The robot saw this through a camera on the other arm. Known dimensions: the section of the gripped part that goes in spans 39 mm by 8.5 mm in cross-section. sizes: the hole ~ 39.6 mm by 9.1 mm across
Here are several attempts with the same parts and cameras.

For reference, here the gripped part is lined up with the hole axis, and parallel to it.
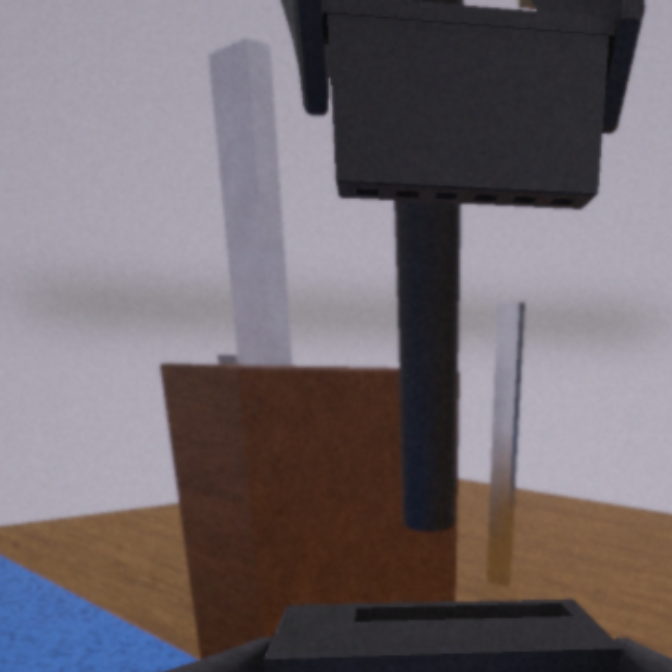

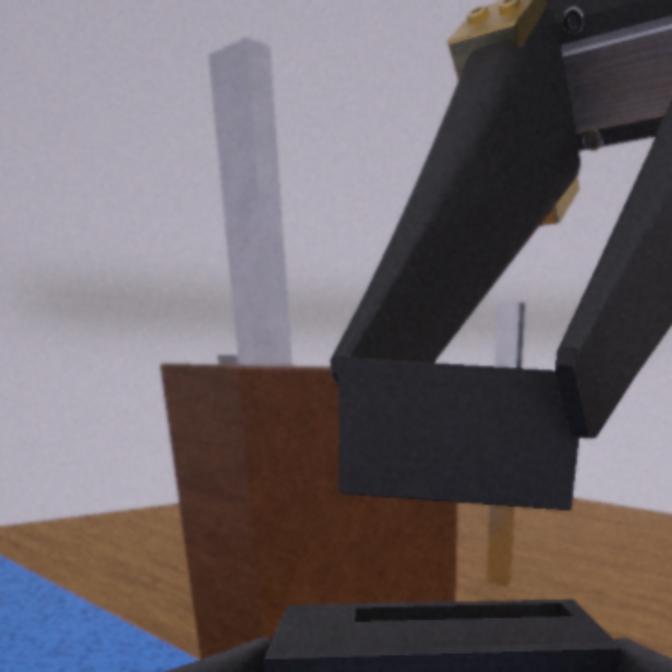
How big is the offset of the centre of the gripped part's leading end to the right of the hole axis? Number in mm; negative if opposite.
-1
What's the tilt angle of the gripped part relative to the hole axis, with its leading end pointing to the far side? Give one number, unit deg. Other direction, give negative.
1
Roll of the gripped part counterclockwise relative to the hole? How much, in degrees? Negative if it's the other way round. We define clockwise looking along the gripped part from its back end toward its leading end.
-12
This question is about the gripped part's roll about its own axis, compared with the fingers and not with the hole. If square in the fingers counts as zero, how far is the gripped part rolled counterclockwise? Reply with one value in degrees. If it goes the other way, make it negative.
25
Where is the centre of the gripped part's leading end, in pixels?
(456, 499)
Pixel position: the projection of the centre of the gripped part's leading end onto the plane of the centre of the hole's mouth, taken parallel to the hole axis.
(456, 615)

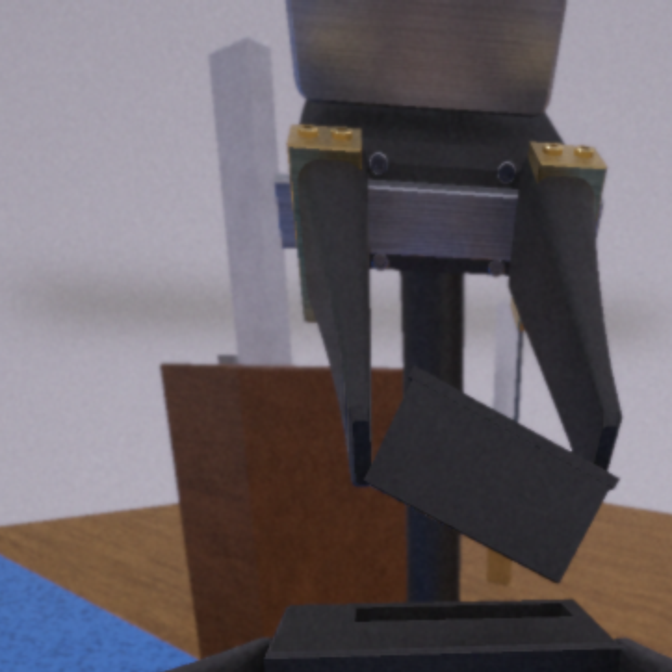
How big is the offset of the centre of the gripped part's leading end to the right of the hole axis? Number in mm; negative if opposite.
0
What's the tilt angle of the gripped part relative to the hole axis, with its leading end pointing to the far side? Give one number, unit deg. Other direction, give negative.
-11
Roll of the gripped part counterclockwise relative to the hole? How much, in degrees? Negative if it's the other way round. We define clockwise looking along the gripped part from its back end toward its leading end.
-9
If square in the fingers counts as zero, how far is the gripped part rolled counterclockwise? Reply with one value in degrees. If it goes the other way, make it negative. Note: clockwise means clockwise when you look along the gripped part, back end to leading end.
-7
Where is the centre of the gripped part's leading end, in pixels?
(462, 534)
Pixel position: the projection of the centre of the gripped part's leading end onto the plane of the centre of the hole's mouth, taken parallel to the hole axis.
(461, 607)

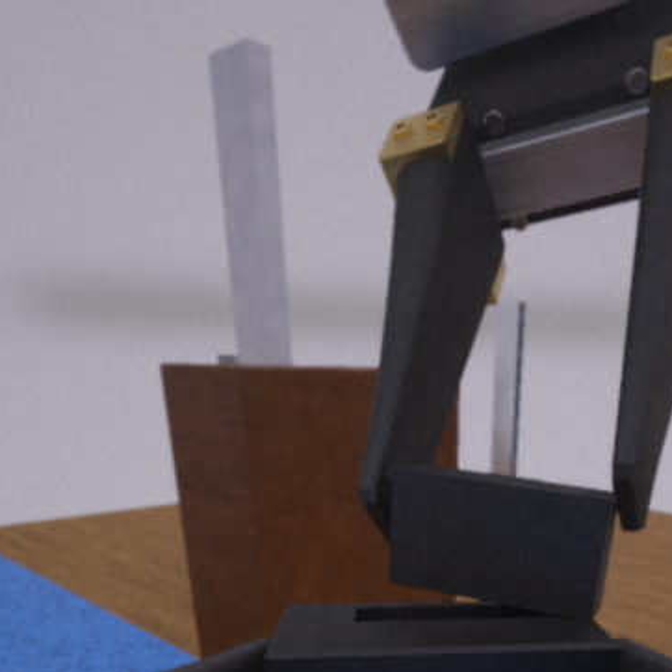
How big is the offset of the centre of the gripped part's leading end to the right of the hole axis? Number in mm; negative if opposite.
6
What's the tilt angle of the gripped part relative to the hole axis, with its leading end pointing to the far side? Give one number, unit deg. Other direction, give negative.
4
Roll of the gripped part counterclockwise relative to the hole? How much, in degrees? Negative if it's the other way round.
-27
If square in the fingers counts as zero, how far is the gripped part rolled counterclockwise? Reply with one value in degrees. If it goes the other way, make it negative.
0
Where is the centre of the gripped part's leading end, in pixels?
(493, 595)
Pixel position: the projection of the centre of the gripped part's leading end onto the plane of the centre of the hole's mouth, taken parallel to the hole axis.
(492, 610)

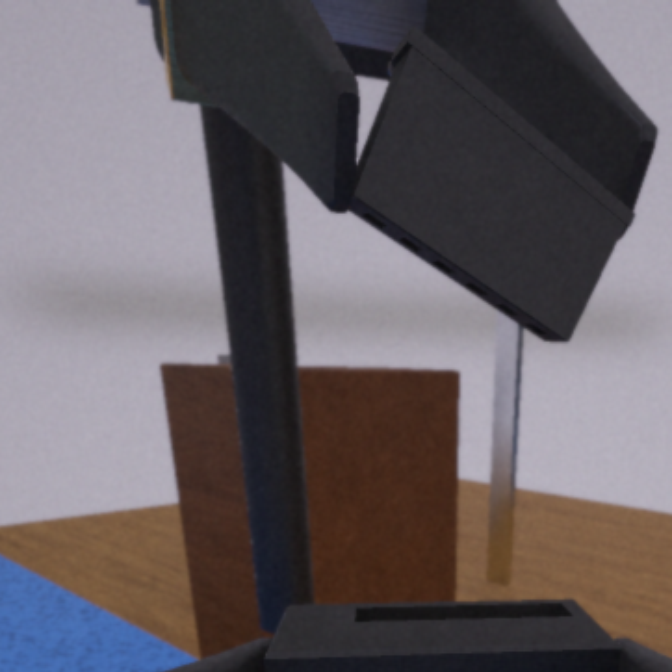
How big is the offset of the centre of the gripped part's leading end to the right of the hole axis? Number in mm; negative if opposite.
-1
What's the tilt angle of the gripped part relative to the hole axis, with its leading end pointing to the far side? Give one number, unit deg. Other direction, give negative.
-5
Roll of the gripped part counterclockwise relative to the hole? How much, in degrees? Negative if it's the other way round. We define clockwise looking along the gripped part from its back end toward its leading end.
15
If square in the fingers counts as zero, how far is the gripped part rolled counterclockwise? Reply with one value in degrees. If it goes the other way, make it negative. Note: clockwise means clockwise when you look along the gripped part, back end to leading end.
-1
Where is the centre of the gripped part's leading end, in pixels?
(460, 278)
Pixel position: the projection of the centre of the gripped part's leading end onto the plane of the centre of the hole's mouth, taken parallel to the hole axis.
(458, 615)
